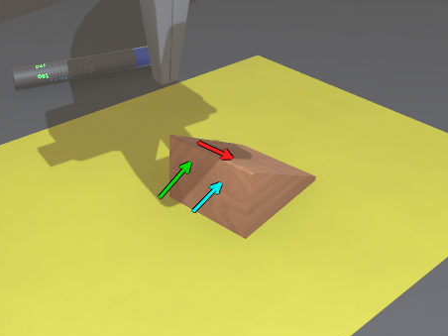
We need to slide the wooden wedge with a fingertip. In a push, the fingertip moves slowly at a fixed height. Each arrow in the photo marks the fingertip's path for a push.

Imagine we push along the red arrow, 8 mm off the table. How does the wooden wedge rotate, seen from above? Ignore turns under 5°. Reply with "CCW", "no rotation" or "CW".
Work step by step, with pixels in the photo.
The push goes from (199, 142) to (231, 157).
In the photo, it goes mostly right.
The center of mass is at (234, 176). Projected to the push's height, it's at (234, 185).
The push's line passes above the center of mass.
Pushing right, above the center of mass, turns it clockwise.
Answer: CW
